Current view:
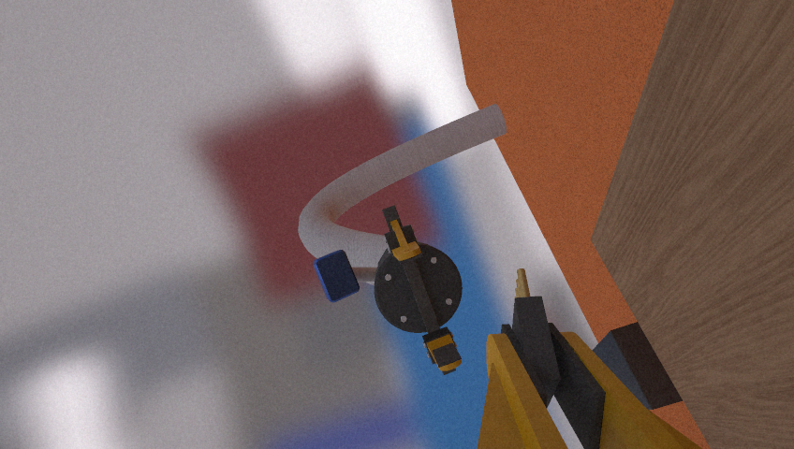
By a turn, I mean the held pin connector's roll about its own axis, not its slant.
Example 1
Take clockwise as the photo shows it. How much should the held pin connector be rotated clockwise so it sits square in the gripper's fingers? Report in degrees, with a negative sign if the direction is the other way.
+9

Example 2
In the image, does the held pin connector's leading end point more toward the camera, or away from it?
Away

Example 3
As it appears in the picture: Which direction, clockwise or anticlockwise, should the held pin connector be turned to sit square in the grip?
Clockwise
